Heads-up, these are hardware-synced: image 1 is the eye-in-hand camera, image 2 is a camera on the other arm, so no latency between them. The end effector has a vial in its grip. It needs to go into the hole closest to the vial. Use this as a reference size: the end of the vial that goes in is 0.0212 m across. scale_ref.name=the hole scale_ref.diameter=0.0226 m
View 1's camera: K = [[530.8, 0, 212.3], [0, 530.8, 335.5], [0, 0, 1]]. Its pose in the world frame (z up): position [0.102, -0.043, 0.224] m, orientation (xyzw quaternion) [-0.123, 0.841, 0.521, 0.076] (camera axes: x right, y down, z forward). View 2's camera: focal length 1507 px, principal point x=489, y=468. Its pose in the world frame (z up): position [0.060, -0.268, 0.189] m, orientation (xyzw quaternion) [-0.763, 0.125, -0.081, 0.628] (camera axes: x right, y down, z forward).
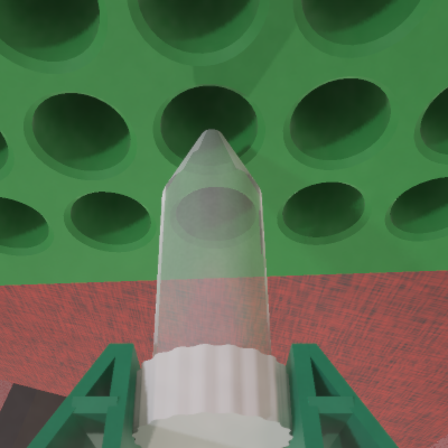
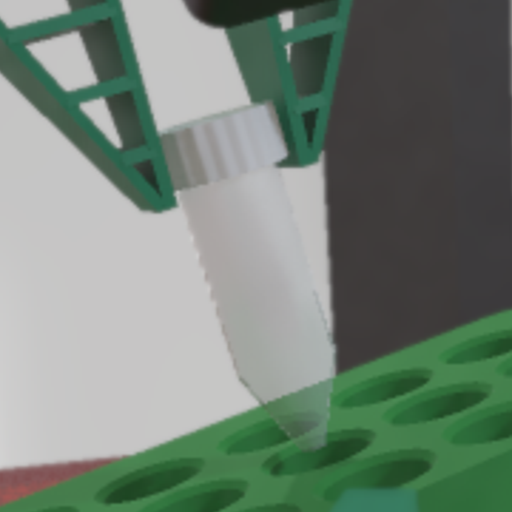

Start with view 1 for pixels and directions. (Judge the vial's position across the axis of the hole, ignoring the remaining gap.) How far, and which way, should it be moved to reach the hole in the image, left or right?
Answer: 0.6 mm left
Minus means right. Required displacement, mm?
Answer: 0.6 mm
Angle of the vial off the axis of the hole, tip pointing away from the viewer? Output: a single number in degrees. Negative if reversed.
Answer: 0
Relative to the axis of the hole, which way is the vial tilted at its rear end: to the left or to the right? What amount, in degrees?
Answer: 0°
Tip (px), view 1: x=211, y=138
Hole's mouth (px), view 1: x=209, y=133
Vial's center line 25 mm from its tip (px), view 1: x=212, y=223
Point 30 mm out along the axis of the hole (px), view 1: x=208, y=237
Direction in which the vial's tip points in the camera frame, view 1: [0.00, -0.88, 0.48]
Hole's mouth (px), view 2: x=318, y=451
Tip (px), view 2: x=313, y=447
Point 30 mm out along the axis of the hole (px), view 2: x=276, y=318
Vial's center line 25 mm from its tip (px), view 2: x=278, y=336
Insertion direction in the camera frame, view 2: [0.26, 0.92, 0.31]
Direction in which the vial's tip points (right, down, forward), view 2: [0.26, 0.91, 0.31]
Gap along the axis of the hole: 1.2 mm
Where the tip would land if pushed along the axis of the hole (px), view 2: x=315, y=452
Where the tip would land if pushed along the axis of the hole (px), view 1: x=211, y=134
